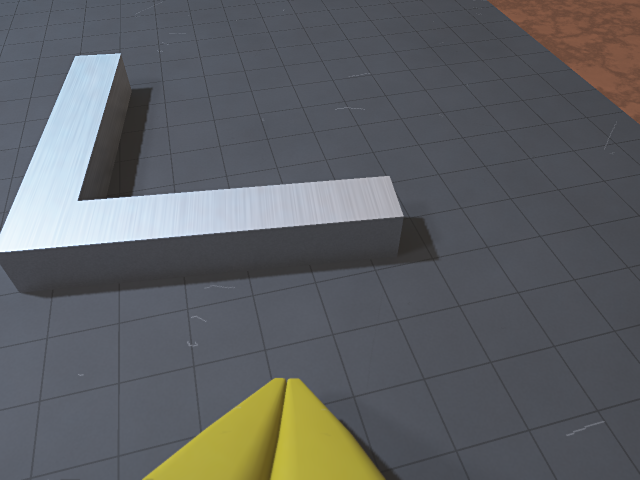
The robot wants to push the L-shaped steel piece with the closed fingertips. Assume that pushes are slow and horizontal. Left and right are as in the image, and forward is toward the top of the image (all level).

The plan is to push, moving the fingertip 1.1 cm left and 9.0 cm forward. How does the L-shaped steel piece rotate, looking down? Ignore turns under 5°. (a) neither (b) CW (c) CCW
c

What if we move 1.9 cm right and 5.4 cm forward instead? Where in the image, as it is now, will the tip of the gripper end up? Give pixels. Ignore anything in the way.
[347, 253]
